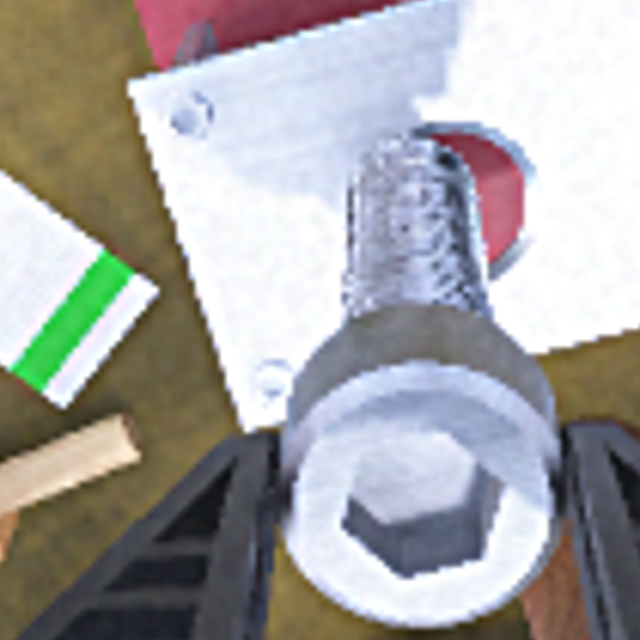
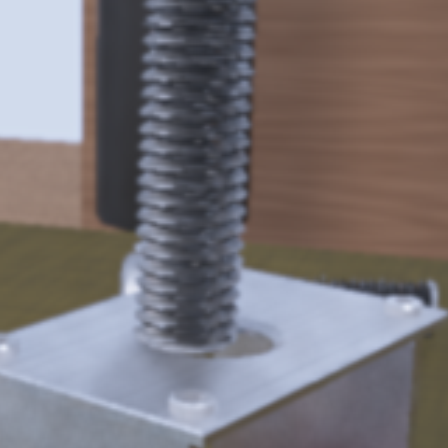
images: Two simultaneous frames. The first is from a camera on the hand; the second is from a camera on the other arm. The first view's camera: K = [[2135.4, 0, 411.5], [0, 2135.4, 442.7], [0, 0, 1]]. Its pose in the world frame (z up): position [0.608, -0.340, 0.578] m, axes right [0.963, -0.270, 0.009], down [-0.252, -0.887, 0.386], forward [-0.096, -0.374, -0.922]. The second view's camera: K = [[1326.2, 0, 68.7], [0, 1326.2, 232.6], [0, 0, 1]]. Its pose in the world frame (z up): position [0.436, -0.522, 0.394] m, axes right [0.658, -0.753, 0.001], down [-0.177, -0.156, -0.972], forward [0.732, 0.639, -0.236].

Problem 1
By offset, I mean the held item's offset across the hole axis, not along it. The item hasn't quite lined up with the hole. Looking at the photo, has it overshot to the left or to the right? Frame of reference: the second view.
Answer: It has overshot to the left.
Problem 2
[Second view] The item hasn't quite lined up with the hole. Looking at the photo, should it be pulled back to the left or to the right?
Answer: It should be pulled back to the right.
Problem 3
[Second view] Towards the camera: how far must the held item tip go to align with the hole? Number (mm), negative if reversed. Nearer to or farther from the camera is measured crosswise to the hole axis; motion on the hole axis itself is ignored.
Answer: -2.5
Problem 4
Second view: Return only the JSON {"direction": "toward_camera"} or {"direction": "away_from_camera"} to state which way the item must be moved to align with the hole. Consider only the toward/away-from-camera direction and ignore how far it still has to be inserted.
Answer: {"direction": "away_from_camera"}
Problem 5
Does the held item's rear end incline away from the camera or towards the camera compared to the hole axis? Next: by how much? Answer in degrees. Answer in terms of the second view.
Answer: Towards, 1 degree
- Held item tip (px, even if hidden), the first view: (412, 199)
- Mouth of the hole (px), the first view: (455, 205)
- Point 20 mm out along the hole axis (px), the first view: (460, 256)
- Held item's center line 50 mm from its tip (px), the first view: (417, 357)
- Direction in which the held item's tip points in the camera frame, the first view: [-0.01, -0.41, 0.91]
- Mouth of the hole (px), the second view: (215, 335)
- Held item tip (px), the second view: (185, 337)
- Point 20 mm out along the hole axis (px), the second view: (219, 207)
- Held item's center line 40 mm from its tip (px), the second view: (197, 72)
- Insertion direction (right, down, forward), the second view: [0.00, 0.97, 0.24]
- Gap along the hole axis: 0.4 mm
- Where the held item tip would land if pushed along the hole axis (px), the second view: (185, 339)
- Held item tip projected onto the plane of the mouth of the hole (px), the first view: (412, 198)
